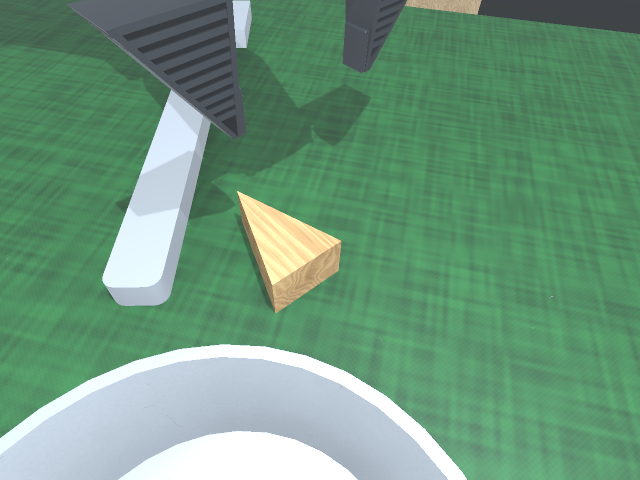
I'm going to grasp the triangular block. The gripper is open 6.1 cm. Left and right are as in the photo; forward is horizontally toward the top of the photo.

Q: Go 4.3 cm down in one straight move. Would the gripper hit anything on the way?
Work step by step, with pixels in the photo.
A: Path of the gripper's tip: (299, 95) to (300, 176)
Height above the table: 5.4 cm to 1.2 cm
After 3.5 cm, a finger hits the triangular block at (248, 196).
Answer: Yes
